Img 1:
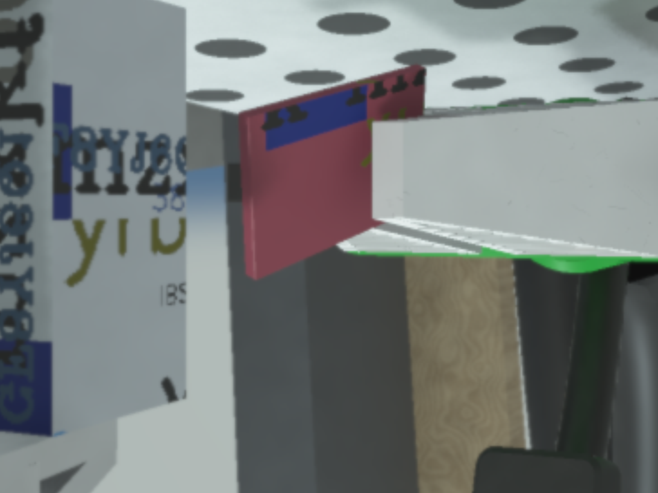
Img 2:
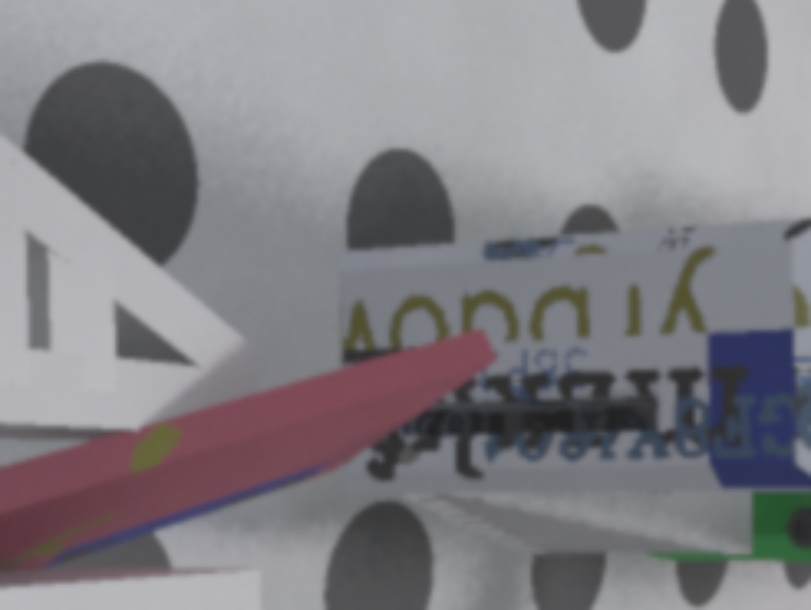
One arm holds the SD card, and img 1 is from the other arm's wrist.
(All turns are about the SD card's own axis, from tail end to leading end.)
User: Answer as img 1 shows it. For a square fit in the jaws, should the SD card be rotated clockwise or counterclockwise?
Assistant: Counterclockwise
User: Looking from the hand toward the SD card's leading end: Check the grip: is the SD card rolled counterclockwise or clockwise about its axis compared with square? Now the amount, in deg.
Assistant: Counterclockwise, 16°
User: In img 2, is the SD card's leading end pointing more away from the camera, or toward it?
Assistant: Away
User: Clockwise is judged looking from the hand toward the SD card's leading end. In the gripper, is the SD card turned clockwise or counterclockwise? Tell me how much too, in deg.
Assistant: Counterclockwise, 16°
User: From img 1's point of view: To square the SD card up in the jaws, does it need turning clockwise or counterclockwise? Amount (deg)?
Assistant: Counterclockwise, 16°
